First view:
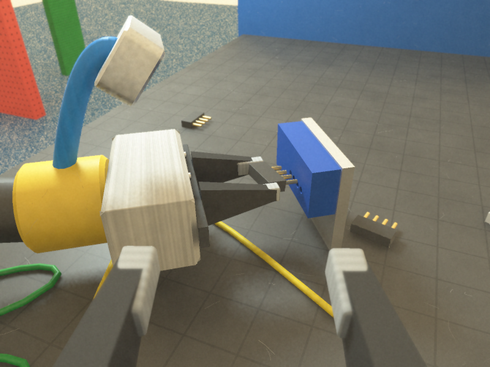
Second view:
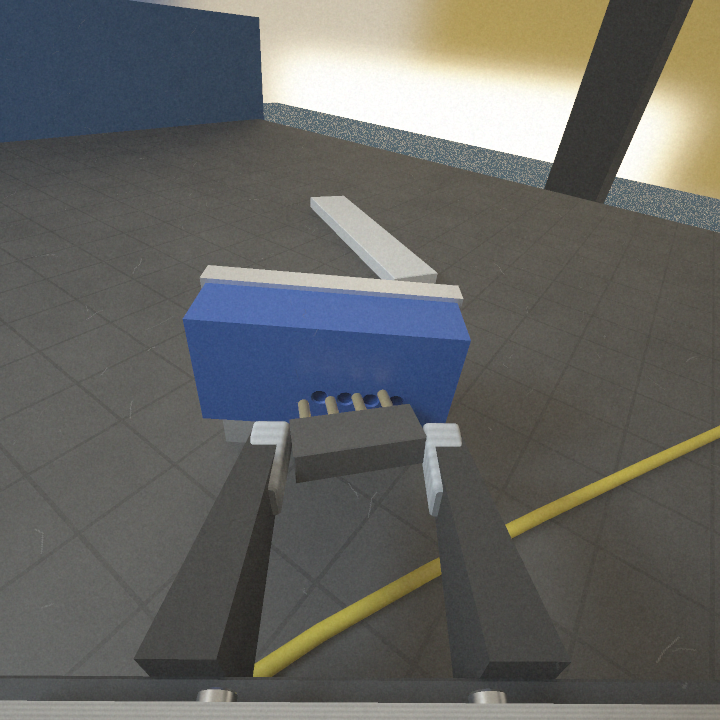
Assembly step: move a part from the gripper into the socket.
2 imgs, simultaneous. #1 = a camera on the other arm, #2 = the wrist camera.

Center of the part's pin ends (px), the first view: [288, 174]
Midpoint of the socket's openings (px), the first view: [295, 181]
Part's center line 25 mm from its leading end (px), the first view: [259, 177]
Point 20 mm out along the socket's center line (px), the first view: [270, 185]
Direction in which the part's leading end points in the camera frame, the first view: [0.90, -0.11, 0.42]
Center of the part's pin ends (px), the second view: [343, 398]
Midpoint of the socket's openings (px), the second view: [357, 399]
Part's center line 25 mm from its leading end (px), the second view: [361, 456]
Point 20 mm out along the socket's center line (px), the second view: [357, 450]
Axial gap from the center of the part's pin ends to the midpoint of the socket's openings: 4.4 mm
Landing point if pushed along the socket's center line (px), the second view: [343, 388]
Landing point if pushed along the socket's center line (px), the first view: [293, 173]
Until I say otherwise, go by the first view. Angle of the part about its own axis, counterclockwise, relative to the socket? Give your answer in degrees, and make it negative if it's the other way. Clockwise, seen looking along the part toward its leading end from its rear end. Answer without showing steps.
4.3
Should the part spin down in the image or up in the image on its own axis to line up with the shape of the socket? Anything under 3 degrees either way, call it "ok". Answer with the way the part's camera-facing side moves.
Down
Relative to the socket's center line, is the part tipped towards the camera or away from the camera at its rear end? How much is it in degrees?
Towards, 14.4 degrees
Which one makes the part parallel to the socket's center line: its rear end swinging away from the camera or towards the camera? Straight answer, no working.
Away
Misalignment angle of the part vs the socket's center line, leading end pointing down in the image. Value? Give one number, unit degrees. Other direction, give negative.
0.6
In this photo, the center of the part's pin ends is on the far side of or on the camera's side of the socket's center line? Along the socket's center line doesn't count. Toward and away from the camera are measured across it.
Far side
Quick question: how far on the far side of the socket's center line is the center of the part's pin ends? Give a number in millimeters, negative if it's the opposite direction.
1.5
